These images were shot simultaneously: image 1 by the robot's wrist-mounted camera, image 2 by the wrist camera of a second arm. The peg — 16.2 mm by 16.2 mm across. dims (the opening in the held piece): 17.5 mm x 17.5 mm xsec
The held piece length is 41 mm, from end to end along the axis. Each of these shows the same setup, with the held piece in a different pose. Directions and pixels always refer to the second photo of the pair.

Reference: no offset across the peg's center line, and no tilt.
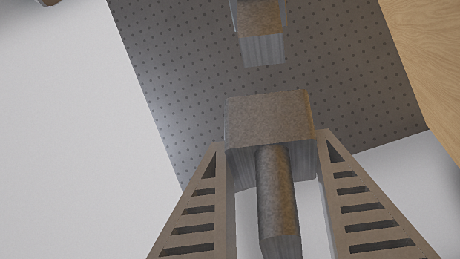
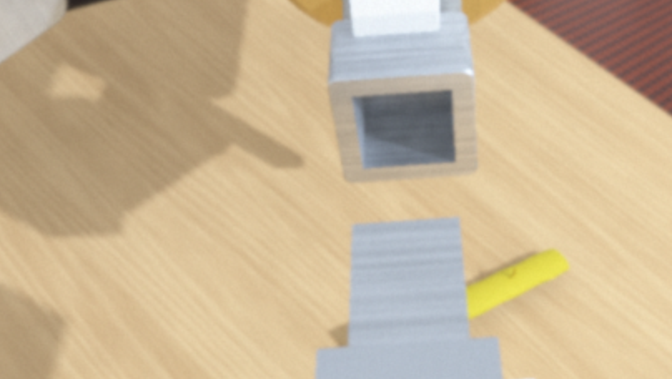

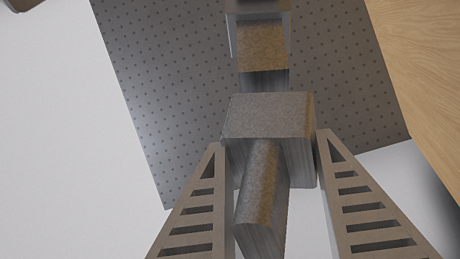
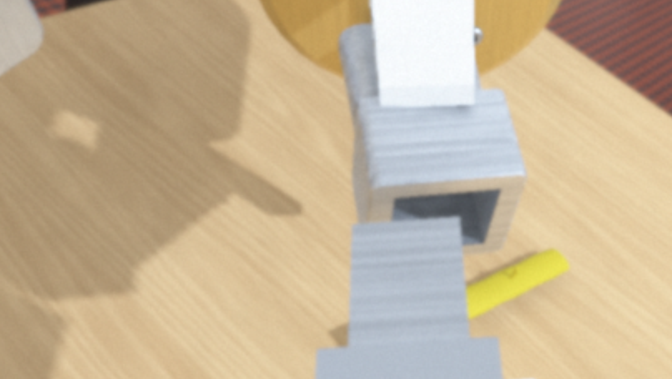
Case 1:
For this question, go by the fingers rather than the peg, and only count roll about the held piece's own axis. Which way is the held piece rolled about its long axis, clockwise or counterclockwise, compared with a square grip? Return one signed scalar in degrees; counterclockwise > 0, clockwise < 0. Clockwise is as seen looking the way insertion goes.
+4.1
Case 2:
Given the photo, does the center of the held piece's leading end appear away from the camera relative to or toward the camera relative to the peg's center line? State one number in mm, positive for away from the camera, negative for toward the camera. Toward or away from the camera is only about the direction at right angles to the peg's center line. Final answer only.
+3.1
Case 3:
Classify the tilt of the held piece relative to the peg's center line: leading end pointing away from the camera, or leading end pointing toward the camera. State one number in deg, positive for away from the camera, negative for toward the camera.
+11.5
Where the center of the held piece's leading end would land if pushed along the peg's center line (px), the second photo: [445, 266]
